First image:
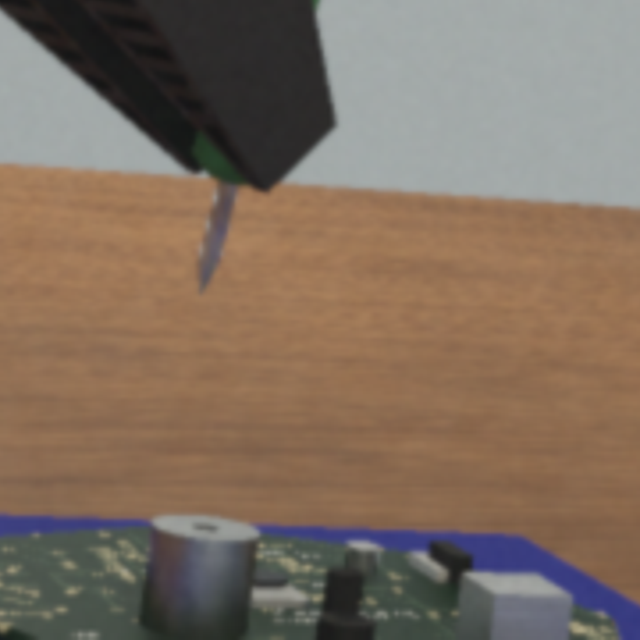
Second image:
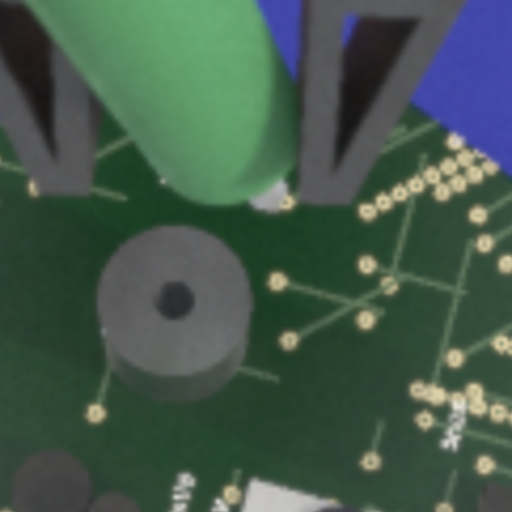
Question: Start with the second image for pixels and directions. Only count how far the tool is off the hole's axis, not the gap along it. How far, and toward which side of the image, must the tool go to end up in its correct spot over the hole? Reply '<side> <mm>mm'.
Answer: left 8.1mm
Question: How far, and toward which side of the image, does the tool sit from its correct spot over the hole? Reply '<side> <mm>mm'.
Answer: right 8.1mm
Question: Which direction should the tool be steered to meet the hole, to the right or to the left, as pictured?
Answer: It should be steered to the left.
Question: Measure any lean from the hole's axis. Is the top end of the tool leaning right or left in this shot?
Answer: Left.
